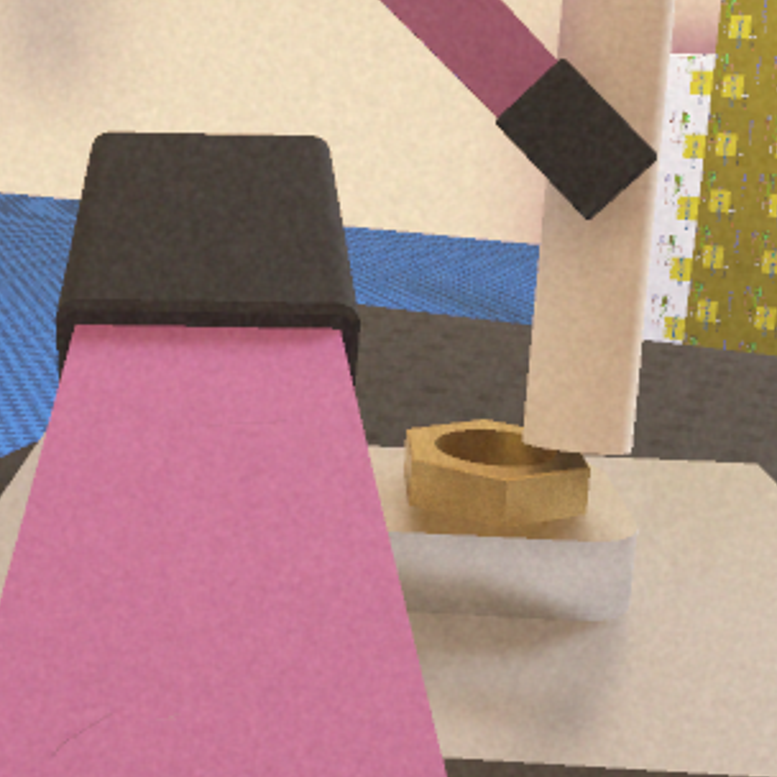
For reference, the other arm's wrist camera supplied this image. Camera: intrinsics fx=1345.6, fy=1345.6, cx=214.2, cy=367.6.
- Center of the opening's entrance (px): (494, 447)
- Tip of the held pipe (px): (576, 446)
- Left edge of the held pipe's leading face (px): (522, 440)
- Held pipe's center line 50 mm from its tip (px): (598, 215)
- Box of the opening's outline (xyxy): [434, 429, 556, 466]
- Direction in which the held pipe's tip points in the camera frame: [-0.07, 0.99, 0.08]
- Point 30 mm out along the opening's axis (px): (505, 314)
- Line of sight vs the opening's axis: 73°
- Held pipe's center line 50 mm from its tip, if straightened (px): (597, 217)
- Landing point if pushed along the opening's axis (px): (575, 455)
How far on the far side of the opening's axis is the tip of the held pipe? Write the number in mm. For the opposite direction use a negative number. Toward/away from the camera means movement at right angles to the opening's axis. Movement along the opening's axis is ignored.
-1
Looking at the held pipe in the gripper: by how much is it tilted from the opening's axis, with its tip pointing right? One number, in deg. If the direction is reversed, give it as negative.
0
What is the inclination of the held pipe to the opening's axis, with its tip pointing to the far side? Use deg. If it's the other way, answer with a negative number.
-10
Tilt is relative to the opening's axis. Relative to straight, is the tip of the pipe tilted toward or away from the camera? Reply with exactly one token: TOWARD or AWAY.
TOWARD
